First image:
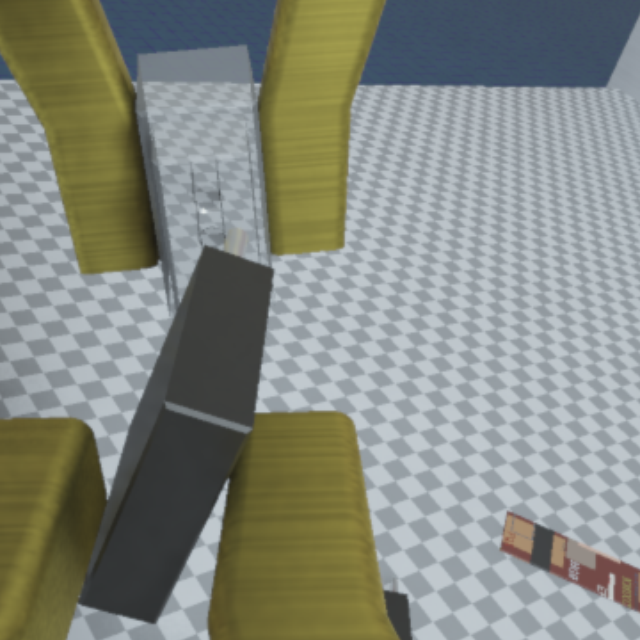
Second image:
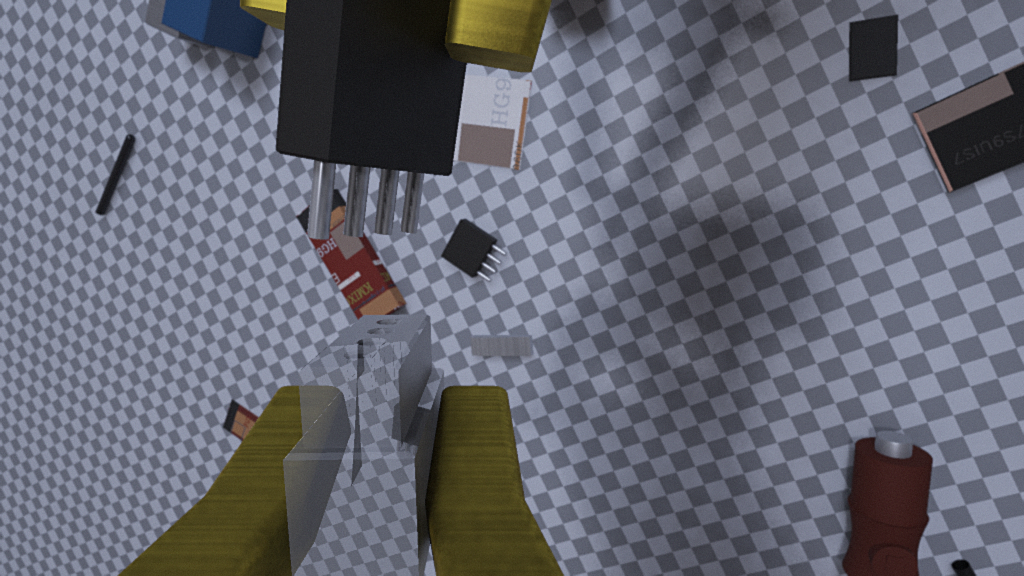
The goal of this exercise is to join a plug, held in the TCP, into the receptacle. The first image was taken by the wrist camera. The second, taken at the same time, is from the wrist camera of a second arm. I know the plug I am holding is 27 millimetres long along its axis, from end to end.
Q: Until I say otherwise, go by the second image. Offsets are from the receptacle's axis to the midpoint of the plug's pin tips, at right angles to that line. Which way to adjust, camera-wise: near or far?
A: Far.
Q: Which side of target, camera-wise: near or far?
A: Near.
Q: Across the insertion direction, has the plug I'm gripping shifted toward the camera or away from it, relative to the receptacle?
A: It has shifted toward the camera.
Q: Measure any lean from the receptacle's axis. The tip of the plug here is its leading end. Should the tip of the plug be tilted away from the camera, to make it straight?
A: No
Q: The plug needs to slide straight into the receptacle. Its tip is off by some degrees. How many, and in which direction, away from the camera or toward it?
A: 4.9 degrees, away from the camera.
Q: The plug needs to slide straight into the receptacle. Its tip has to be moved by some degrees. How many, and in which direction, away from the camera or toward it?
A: 4.9 degrees, toward the camera.
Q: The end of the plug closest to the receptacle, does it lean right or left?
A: It leans left.
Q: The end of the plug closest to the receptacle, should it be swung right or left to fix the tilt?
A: It should be swung right.
